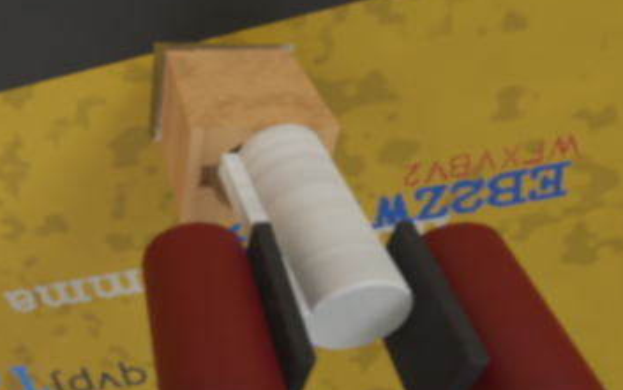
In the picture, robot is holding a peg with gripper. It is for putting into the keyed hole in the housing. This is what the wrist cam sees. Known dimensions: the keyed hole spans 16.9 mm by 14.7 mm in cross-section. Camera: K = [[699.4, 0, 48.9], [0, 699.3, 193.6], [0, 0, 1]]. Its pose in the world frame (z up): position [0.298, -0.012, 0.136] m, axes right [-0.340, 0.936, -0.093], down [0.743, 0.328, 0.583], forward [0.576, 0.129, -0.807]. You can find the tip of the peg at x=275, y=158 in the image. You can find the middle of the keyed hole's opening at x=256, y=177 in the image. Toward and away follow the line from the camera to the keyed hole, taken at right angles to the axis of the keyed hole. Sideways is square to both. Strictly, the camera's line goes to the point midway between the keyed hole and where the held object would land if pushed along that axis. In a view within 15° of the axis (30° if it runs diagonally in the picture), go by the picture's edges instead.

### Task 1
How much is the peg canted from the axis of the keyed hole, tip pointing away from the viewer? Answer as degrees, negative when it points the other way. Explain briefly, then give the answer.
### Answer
If it were straight, the peg would be seen about 37° from end-on
It's seen about 46° from end-on
Its rear end leans 46 - 37 = 9° away from the viewer, so its tip points toward the viewer
Final answer: -9

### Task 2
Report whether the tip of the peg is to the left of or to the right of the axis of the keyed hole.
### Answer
right

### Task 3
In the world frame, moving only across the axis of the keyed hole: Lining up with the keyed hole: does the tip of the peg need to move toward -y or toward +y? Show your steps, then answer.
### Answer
Move to the right ≈ -4.1 mm, along [-0.75, 0.65, -0.08]
Move away from the viewer ≈ 8.4 mm, along [0.66, 0.75, -0.04]
y: -4.1 × 0.65 + 8.4 × 0.75 = 3.6 mm
Final answer: +y

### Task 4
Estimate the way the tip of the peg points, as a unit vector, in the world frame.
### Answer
[-0.05, -0.22, -0.98]

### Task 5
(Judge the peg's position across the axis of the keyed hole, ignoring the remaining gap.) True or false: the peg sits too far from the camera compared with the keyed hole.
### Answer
False

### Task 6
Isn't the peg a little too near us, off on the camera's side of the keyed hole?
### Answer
Yes

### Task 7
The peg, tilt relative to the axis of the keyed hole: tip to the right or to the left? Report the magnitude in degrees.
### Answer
1° left

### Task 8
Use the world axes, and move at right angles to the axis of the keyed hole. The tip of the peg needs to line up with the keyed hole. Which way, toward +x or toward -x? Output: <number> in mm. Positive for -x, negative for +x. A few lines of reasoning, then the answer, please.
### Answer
Move to the right ≈ -4.1 mm, along [-0.75, 0.65, -0.08]
Move away from the viewer ≈ 8.4 mm, along [0.66, 0.75, -0.04]
x: -4.1 × -0.75 + 8.4 × 0.66 = 8.6 mm
Final answer: -8.6

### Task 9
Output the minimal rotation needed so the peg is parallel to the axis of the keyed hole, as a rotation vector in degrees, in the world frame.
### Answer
[8, -5, 1]

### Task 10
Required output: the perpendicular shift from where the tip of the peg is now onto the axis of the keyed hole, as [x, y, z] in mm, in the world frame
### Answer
[8.6, 3.6, 0.0]

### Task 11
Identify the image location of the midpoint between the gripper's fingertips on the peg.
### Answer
x=318, y=258

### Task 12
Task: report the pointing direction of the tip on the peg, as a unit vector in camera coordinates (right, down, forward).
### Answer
[-0.09, -0.68, 0.73]

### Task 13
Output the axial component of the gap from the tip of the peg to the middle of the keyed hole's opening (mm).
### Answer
8.2

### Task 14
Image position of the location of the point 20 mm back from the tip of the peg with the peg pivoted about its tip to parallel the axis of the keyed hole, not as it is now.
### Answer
x=314, y=238

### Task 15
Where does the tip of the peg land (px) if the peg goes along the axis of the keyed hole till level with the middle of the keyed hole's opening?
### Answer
x=263, y=131
